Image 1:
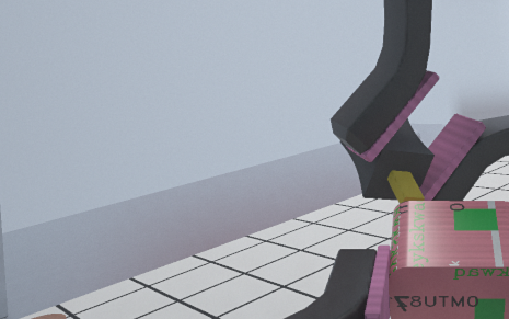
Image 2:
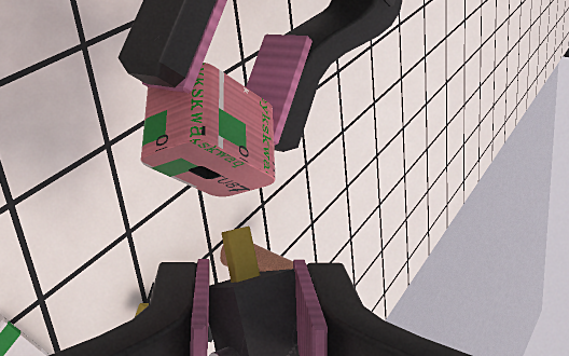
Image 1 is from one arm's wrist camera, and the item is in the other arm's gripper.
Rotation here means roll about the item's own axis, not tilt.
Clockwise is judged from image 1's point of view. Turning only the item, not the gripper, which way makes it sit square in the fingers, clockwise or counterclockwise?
clockwise
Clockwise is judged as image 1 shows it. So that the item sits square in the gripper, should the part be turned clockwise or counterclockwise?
clockwise
